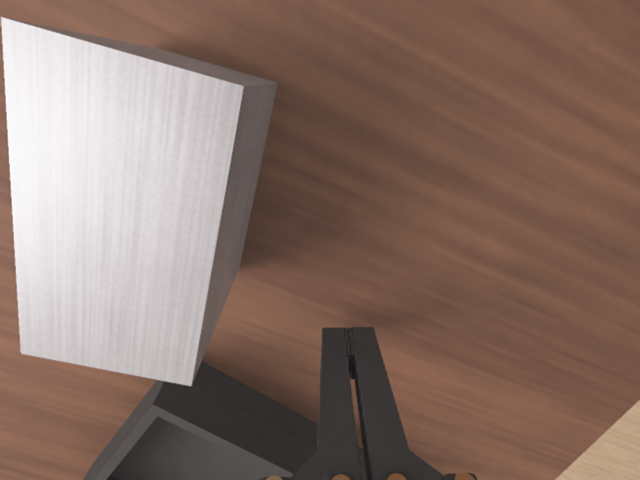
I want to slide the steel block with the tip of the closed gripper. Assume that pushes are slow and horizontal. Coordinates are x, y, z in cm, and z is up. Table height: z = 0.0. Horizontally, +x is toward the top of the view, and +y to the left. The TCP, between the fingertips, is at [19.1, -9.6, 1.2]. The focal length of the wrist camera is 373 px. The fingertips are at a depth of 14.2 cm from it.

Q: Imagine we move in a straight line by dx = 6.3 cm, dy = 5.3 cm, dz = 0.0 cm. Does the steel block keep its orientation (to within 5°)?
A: No.

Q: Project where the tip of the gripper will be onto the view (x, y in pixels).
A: [183, 177]

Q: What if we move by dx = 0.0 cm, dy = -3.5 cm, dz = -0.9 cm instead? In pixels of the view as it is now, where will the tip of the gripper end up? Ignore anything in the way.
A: [431, 324]

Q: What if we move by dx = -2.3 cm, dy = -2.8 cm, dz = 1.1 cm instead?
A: [422, 407]

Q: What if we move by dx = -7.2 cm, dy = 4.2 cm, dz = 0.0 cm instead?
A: [252, 468]
